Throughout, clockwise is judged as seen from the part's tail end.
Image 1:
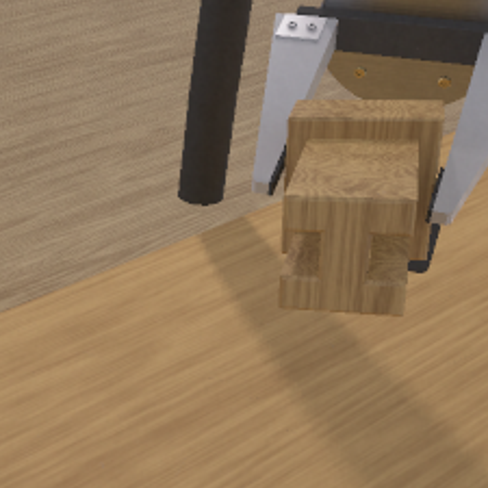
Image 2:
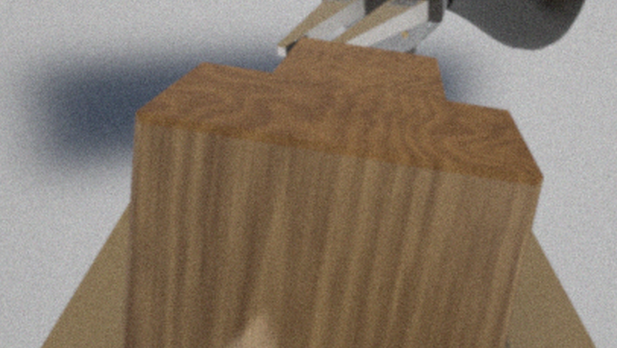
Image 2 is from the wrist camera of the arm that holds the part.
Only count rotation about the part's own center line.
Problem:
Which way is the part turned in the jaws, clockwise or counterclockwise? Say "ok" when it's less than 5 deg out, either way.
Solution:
Clockwise
